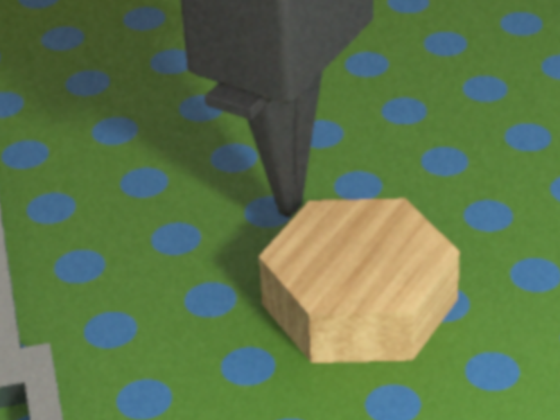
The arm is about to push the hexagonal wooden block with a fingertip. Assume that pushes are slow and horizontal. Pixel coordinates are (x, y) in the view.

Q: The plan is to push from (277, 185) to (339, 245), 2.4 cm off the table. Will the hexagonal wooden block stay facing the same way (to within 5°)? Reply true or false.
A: true
